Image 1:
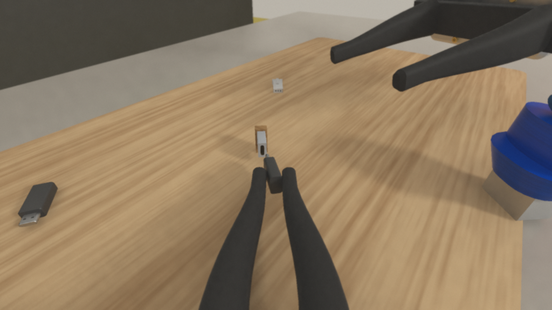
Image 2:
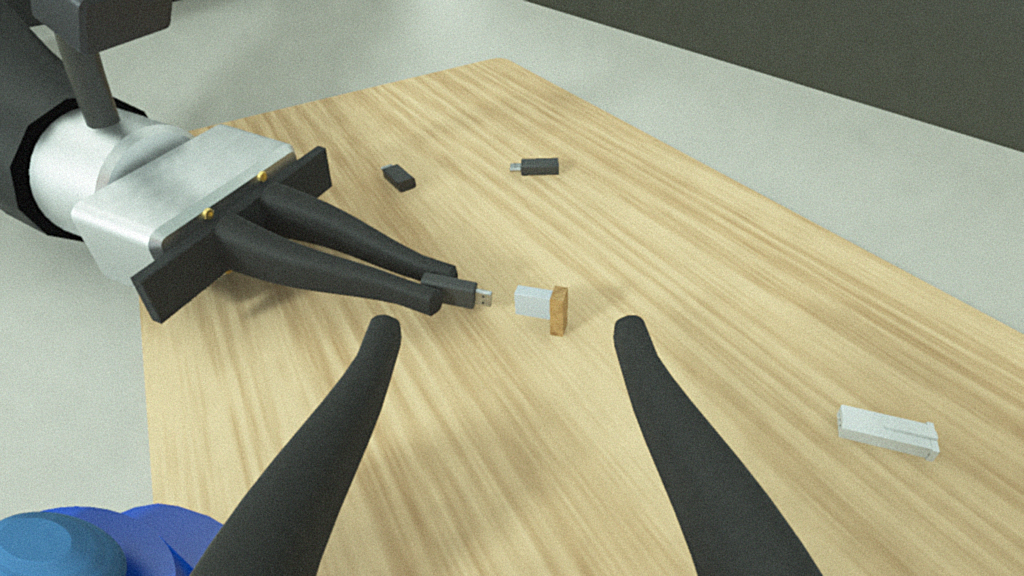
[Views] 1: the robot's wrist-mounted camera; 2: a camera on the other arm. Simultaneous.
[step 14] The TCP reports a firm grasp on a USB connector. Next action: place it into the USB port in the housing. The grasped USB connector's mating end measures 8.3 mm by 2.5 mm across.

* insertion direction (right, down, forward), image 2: [0.95, 0.15, -0.26]

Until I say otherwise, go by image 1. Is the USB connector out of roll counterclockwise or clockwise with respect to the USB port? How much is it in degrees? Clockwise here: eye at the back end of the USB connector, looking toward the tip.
0°
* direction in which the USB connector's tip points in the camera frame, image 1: [-0.20, -0.47, 0.86]
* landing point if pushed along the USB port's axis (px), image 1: x=266, y=149
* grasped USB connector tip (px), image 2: x=491, y=299

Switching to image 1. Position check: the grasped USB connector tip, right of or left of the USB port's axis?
right

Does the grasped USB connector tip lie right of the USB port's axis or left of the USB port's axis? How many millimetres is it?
right, 2.7 mm
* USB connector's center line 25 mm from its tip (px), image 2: x=434, y=288

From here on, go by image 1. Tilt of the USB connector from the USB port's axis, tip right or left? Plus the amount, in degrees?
left, 7°
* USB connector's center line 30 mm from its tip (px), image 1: x=276, y=185

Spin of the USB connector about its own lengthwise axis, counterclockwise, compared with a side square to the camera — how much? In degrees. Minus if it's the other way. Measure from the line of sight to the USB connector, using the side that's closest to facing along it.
-15
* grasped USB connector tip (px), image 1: x=267, y=159
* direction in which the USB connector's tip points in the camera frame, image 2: [0.98, 0.19, -0.09]

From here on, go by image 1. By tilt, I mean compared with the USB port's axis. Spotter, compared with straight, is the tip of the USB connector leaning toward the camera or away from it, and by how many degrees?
Away from the camera, 8°

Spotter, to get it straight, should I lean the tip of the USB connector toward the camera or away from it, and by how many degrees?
Toward the camera, 8°
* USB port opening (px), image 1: x=262, y=150
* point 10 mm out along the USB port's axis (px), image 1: x=263, y=159
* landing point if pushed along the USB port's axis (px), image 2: x=515, y=303
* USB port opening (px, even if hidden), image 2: x=517, y=299
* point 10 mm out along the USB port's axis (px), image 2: x=494, y=296

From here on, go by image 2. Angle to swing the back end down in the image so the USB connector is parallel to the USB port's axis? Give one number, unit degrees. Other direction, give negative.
+2

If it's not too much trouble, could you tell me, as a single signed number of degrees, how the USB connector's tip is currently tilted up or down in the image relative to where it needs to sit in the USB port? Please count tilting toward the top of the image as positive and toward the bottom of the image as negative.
-2°

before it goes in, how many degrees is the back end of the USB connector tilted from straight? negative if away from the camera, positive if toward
+10°
